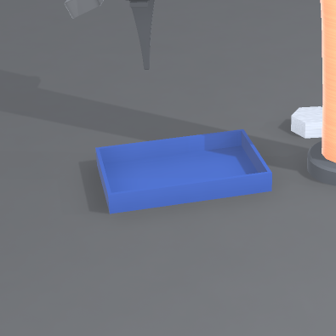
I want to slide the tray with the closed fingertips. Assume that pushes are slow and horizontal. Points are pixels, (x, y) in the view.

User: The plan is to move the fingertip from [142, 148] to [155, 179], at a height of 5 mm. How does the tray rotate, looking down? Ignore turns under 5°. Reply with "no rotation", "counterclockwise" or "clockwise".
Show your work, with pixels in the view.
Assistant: In the view, it goes mostly down.
The center of mass is at [181, 172].
The push's line passes left of the center of mass.
Pushing down, left of the center of mass, turns it counterclockwise.
Answer: counterclockwise
